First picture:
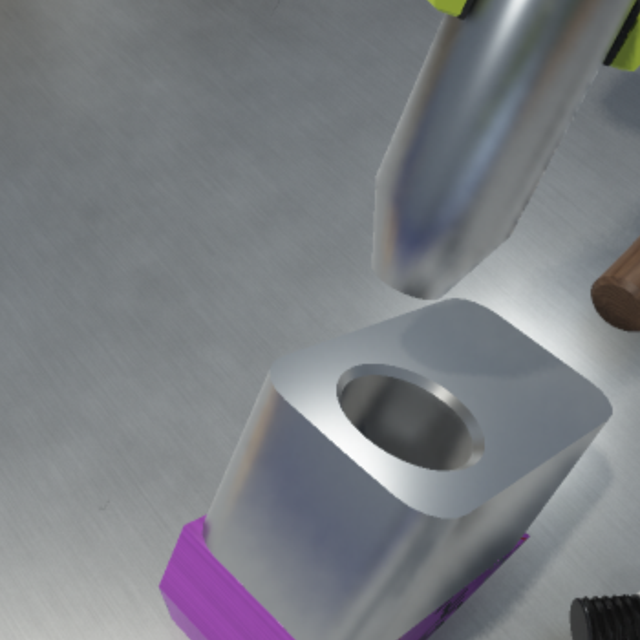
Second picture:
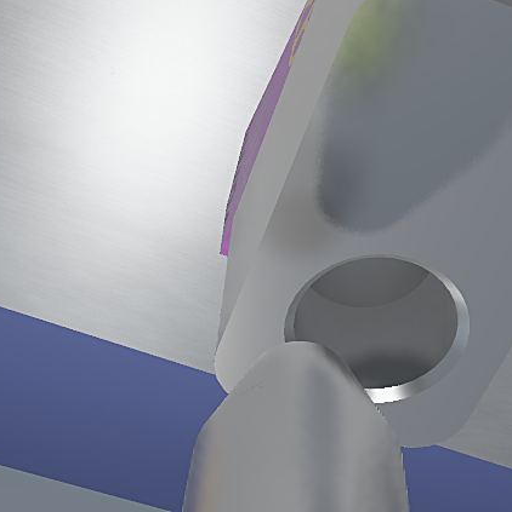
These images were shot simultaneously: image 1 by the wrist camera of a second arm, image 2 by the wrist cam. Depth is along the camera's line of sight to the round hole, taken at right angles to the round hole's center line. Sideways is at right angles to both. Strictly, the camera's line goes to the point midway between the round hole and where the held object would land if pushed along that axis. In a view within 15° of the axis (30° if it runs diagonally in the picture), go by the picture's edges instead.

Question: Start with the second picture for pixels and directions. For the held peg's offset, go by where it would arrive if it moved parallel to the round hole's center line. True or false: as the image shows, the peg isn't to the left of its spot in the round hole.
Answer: False

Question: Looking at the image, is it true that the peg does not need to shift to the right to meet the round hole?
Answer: No

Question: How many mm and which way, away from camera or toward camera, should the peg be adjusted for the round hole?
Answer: 10.7 mm away from the camera.

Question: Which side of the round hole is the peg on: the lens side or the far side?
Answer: the lens side

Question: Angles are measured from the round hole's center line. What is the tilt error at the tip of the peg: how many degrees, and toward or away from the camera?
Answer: 2° away from the camera
